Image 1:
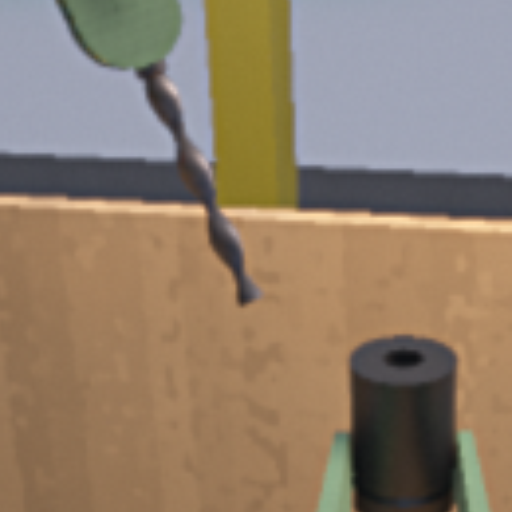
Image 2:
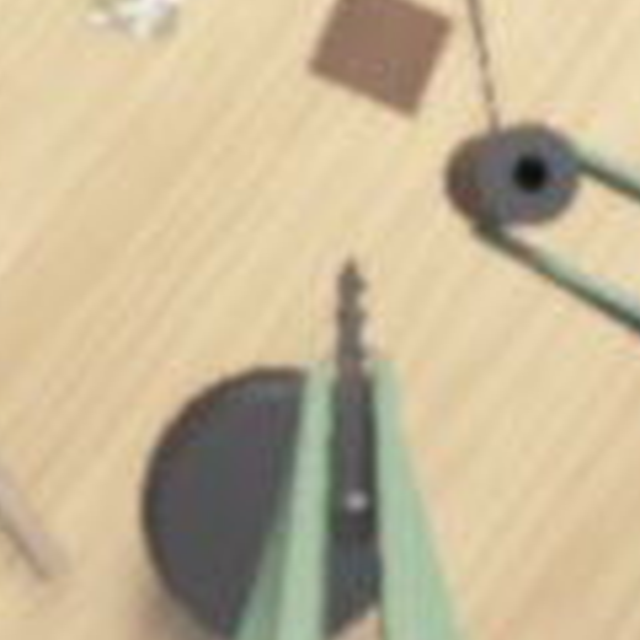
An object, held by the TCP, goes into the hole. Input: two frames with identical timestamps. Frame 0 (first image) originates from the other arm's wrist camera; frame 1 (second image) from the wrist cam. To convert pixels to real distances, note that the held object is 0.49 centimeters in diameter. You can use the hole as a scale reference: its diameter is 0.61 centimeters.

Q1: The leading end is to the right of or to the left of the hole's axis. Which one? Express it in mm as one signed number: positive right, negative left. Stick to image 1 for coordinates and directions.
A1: -23.1
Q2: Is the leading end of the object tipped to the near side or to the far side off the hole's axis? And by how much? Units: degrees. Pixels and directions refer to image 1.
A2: near side, 2 degrees
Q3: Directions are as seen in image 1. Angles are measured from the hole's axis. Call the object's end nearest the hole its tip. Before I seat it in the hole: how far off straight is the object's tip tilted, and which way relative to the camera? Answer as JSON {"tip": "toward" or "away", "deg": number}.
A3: {"tip": "toward", "deg": 2}
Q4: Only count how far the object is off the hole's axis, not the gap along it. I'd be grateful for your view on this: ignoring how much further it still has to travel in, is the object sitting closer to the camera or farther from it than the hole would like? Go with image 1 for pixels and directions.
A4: farther
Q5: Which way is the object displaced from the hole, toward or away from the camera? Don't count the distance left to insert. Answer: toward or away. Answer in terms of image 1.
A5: away
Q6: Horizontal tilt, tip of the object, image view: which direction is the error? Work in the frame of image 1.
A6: Right
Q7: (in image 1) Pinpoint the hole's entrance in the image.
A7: [403, 358]
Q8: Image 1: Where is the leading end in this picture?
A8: [251, 300]
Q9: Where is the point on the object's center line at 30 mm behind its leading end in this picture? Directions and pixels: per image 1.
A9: [177, 129]
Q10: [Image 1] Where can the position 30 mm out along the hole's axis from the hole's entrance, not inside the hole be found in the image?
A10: [403, 158]
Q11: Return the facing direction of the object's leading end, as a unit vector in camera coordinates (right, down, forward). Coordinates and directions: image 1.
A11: [0.33, 0.89, 0.30]
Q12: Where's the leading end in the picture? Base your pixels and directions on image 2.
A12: [353, 271]
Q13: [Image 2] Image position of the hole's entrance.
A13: [531, 174]
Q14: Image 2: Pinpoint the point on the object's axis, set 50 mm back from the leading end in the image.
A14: [352, 426]
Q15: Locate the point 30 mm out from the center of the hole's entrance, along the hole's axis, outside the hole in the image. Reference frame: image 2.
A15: [601, 164]
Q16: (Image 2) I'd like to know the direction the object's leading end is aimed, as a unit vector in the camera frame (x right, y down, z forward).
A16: [-0.03, -0.20, 0.98]
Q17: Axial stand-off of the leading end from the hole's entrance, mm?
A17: 1.6 mm
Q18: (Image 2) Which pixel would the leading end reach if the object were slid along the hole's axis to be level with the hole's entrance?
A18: [351, 271]
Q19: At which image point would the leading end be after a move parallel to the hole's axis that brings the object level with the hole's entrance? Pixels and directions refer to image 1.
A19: [251, 309]
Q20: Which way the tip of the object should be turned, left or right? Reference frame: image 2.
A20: It should be turned to the left.
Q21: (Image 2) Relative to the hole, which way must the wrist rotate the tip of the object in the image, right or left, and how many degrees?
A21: Left, 9 degrees
